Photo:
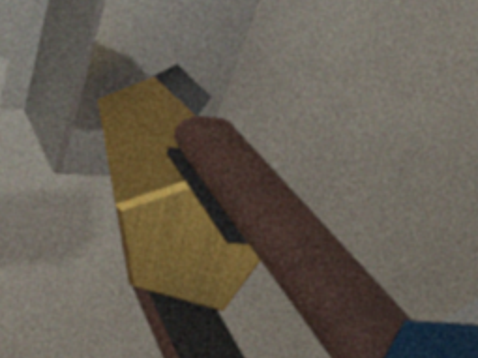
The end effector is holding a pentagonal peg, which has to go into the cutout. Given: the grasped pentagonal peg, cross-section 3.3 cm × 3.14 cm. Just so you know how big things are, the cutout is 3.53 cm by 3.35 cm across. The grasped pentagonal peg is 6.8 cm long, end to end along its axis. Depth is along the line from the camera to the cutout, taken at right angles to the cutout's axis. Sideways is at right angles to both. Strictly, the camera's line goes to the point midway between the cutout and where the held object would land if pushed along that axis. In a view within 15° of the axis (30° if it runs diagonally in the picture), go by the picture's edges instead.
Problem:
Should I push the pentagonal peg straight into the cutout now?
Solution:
Not yet. Tilt the pentagonal peg's back end 8 deg to the right and 22 deg away from the viewer, pivoting on its tip. Shift the pentagonal peg 8.6 mm to the right and 11.7 mm away from the viewer. Then guide it straight in.
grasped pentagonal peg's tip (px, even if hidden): (144,122)
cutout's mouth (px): (163,107)
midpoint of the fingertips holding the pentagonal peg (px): (177,207)
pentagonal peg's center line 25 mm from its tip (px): (156,156)
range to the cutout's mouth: 22.9 cm
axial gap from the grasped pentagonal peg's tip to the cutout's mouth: 12.7 mm
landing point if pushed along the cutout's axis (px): (127,101)
